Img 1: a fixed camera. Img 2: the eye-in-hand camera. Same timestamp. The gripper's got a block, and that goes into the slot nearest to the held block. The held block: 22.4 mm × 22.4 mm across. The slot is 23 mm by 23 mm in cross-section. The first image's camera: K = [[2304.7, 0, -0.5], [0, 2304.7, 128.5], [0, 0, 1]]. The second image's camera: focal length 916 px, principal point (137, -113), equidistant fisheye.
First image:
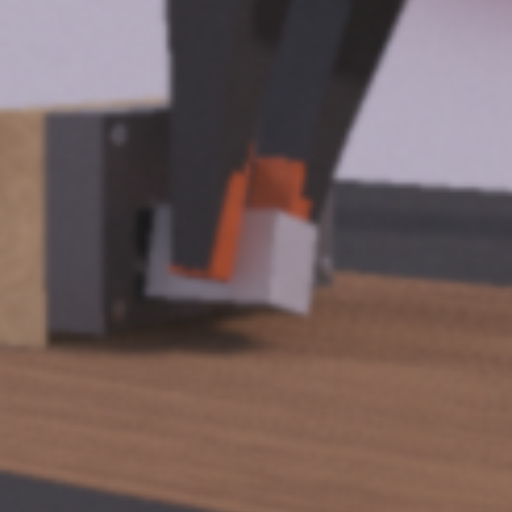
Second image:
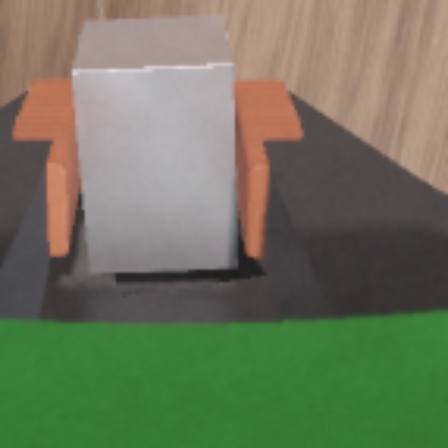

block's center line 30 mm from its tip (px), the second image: (153, 65)
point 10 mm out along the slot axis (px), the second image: (177, 195)
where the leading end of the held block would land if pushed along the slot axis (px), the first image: (164, 257)
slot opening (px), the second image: (175, 248)
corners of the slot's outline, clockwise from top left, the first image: (134, 210), (184, 203), (185, 292), (135, 302)

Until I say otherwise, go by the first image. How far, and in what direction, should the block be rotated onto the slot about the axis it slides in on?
15 degrees counterclockwise

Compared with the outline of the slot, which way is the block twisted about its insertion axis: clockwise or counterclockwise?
It's twisted clockwise.
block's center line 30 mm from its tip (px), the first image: (278, 263)

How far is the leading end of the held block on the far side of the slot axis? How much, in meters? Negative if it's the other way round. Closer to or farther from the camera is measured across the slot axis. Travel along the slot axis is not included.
0.0018
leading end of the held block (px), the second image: (163, 234)
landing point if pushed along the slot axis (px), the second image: (163, 245)
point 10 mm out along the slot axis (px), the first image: (194, 254)
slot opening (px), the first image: (160, 252)
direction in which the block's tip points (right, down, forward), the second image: [0.06, 0.98, 0.18]

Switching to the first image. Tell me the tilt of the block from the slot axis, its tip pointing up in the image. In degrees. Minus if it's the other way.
-1

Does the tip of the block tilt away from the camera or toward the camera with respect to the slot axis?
toward

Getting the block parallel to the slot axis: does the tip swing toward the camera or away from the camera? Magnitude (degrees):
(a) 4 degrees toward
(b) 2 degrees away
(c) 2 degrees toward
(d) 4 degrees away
d
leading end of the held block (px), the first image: (171, 257)
